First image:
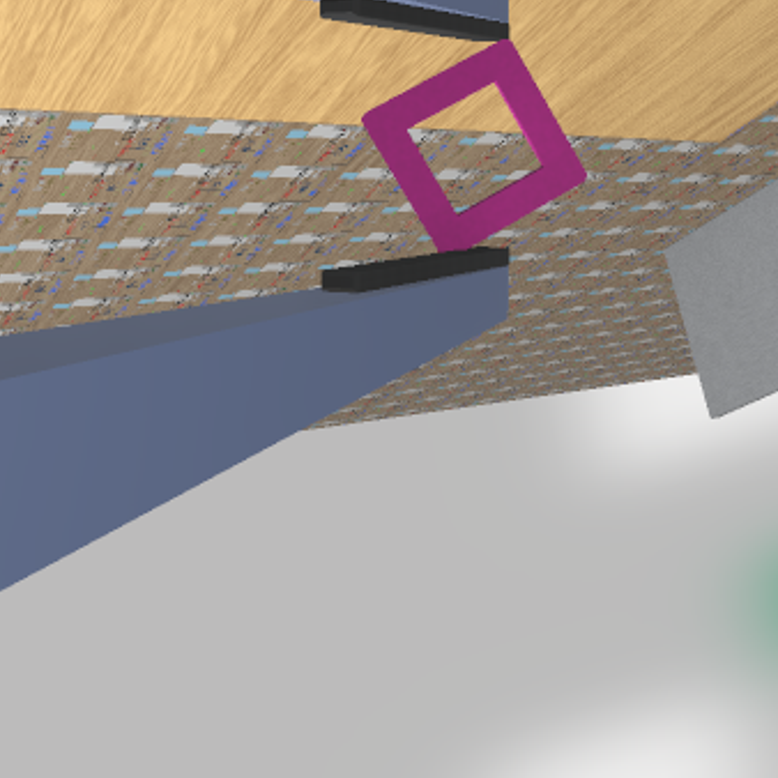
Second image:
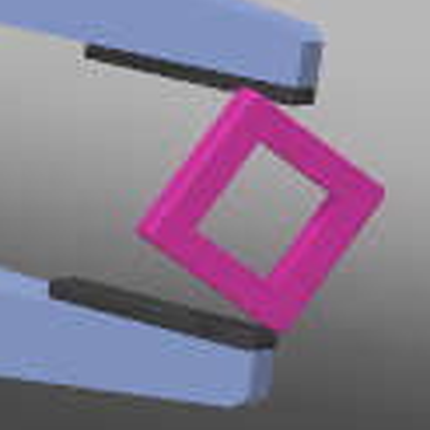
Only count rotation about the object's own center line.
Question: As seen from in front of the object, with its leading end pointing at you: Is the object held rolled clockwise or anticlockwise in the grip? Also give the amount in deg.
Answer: 29.5 degrees clockwise

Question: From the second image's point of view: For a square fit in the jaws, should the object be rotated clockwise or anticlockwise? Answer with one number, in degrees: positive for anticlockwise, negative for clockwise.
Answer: +29.5

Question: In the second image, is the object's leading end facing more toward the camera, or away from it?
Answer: toward
